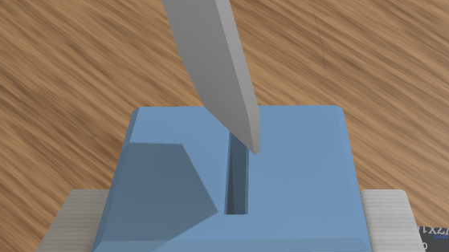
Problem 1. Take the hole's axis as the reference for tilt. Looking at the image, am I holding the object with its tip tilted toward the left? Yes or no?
No

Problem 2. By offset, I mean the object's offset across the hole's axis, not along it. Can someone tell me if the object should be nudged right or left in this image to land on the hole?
It should be nudged right.

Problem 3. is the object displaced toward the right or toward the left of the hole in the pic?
toward the left

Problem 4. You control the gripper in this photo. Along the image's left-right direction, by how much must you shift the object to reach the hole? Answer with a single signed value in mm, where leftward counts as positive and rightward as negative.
-0.8 mm

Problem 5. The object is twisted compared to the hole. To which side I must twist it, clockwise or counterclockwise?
Clockwise

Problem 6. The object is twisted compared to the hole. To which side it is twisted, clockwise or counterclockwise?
Counterclockwise

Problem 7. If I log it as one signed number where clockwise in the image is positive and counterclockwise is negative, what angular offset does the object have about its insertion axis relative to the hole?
-25°

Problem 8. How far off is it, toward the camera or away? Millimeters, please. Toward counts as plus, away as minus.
+2.0 mm
